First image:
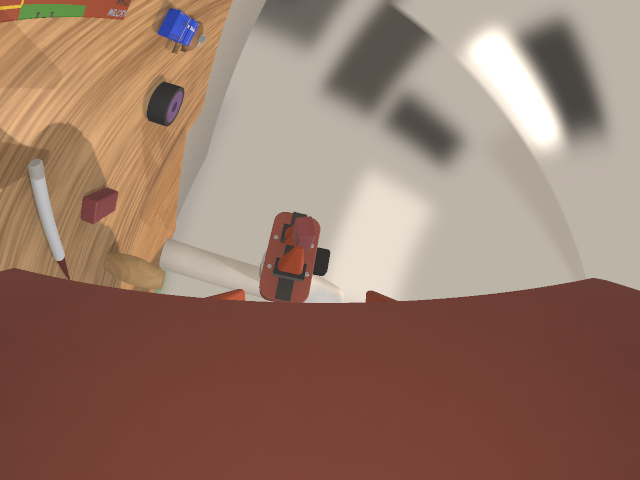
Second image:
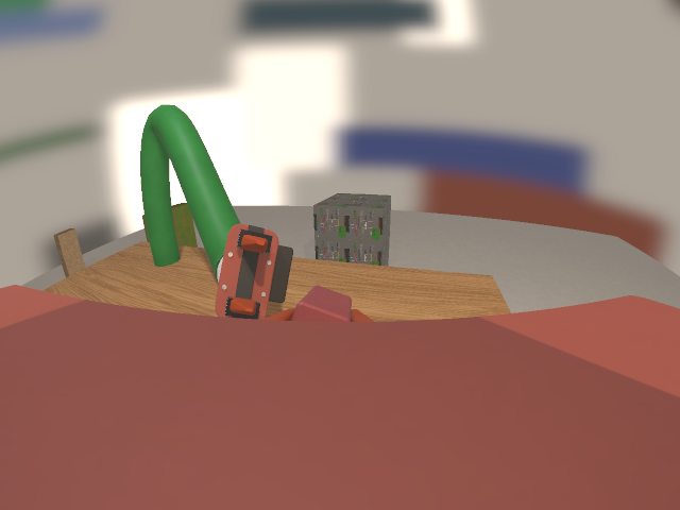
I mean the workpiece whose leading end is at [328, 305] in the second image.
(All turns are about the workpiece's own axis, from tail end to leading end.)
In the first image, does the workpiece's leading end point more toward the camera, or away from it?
toward
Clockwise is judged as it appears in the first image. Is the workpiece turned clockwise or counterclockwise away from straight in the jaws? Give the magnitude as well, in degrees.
20° counterclockwise
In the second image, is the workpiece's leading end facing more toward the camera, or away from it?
away
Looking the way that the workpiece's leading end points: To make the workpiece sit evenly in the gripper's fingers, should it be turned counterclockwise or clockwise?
counterclockwise
